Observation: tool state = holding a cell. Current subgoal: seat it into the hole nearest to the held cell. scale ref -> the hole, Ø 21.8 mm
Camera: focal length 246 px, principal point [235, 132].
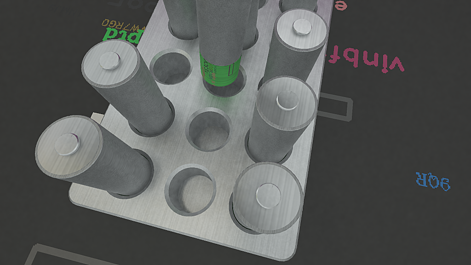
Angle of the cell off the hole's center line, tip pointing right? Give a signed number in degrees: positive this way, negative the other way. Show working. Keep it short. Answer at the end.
Tip at [219, 70]
30 mm back along its center line: [221, 32]
If it were straight, that would be at [216, 31]
The difference has a component of 5.7 px right
At about 2.25 px/mm, that's 5.7 / 2.25 = 2.5 mm
Its back end leans asin(2.5 / 30) = 5° that way, so its tip points left
Answer: -5

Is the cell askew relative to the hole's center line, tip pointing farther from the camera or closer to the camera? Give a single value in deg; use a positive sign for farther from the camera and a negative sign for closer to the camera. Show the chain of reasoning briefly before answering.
If it were straight, the cell would be seen about 34° from end-on
It's seen about 33° from end-on
Its back end leans 34 - 33 = 1° closer to the camera, so its tip points farther from the camera
Answer: 1

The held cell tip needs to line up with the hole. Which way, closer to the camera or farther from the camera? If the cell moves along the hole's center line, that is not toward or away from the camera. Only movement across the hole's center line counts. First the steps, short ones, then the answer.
Tip at [219, 70], hole at [224, 77]
Gap along the axis ≈ 3.3 mm
Pushed straight in, it lands at [219, 73]
Its miss has a component of 4.5 px farther from the camera
Scale that way ≈ 1.51 px/mm
Offset = 4.5 / 1.51 = 3.0 mm
Answer: closer
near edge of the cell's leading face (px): [220, 86]
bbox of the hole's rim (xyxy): [205, 61, 243, 94]
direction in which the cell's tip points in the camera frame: [-0.09, 0.33, 0.94]
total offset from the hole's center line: 3.9 mm
